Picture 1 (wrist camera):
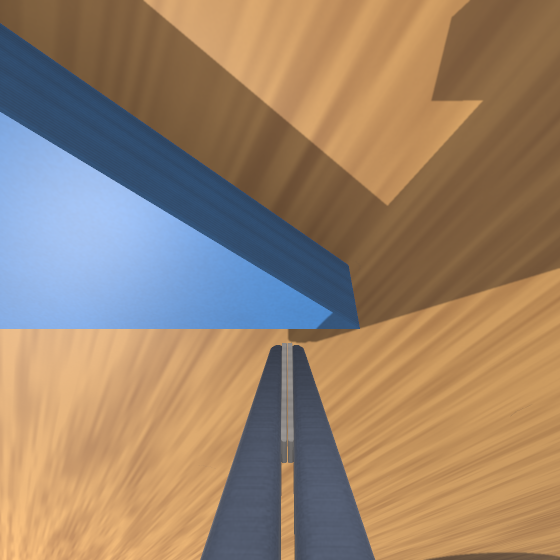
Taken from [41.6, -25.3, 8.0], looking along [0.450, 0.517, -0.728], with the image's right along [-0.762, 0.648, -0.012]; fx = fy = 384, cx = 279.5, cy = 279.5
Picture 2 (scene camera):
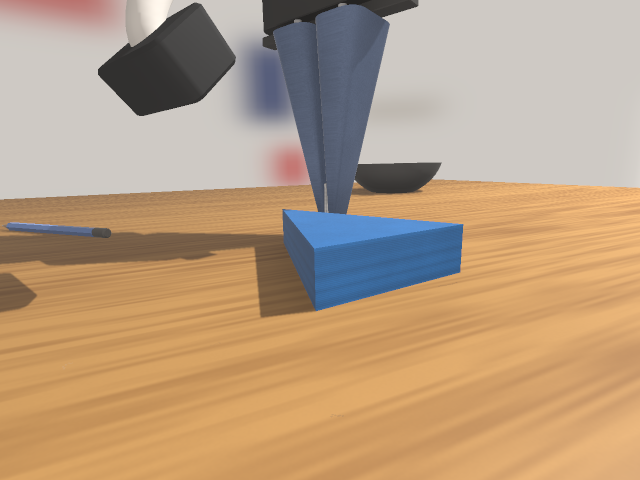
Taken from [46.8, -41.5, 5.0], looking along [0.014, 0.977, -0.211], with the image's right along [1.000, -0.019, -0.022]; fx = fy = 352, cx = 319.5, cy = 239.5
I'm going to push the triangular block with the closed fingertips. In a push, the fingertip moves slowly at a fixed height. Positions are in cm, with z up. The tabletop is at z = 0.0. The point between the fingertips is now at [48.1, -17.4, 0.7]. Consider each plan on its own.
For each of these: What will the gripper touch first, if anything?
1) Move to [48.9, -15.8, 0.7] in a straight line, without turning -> Nothing
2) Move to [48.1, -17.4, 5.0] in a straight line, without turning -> Nothing
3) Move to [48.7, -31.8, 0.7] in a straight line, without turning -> The triangular block
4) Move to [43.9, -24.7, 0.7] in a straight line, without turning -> The triangular block
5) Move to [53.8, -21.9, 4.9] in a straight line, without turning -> Nothing
